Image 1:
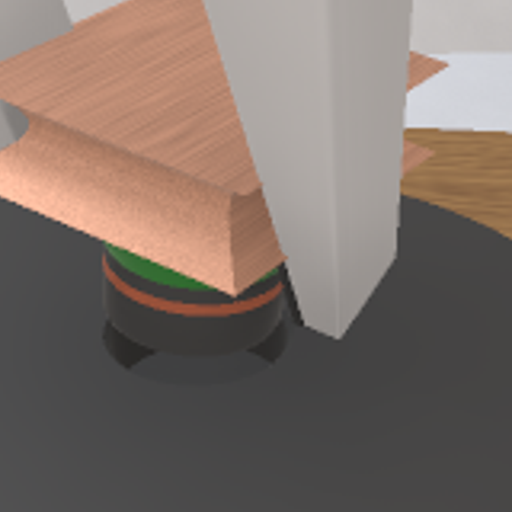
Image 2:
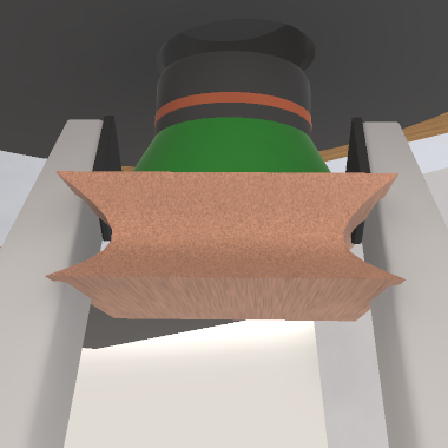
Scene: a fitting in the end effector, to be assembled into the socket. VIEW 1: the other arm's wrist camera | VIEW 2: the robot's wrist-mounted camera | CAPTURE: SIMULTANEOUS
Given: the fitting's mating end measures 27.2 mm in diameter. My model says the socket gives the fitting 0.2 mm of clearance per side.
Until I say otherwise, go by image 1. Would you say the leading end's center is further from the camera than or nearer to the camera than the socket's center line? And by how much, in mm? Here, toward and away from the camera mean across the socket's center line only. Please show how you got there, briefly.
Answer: Image 1: leading end at [191, 309], socket at [198, 331]
Image 2: leading end at [233, 81], socket at [235, 59]
Let g be the gap along the axis, d the offset away from image 1's camera, and s the offset to the right in image 1
s ≈ -0.9 mm
In image 1 it looks 3.3 mm out along the axis: 0.84 g + 0.54 d = 3.3
In image 2 it looks -0.7 mm across the axis (right is positive): 0.58 d - 0.82 s = -0.7
Solving: g = 5.5 mm, d = -2.5 mm
=> nearer, 2.5 mm
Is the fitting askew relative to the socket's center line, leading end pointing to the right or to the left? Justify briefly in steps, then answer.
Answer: Leading end at [191, 309]
30 mm back along its center line: [206, 128]
If it were straight, that would be at [184, 127]
The difference has a component of 22.7 px to the right
At about 7.14 px/mm, that's 22.7 / 7.14 = 3.2 mm
Its tail end leans asin(3.2 / 30) = 6° that way, so its leading end points to the left
=> left
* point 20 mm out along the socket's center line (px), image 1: [194, 216]
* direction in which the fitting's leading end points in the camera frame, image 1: [-0.10, 0.81, 0.58]
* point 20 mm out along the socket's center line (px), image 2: [244, 161]
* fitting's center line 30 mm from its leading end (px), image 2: [231, 249]
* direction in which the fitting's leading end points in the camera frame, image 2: [0.01, -0.93, 0.37]
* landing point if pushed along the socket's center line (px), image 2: [231, 53]
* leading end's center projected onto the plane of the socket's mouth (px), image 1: [193, 340]
